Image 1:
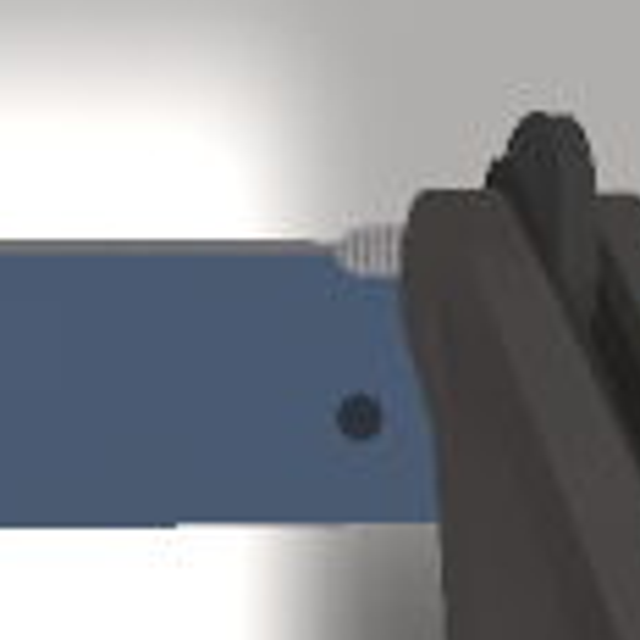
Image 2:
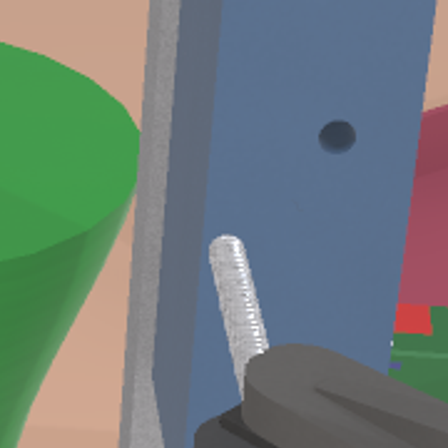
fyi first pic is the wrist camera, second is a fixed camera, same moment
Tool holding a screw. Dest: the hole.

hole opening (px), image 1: [360, 417]
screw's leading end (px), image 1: [358, 251]
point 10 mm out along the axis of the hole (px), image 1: [395, 424]
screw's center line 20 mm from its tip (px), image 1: [441, 245]
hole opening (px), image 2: [337, 137]
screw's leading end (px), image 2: [226, 249]
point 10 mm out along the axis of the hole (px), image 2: [351, 178]
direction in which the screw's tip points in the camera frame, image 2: [-0.15, -0.51, 0.85]
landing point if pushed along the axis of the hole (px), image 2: [209, 178]
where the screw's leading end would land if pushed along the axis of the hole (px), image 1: [302, 256]

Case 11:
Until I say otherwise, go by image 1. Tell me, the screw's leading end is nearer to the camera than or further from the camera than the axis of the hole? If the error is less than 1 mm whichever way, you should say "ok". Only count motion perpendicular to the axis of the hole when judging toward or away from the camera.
nearer

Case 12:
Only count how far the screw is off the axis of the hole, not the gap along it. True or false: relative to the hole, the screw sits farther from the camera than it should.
False

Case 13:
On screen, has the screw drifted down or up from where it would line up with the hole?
Up

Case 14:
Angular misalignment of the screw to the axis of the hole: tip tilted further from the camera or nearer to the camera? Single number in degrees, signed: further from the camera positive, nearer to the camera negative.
0
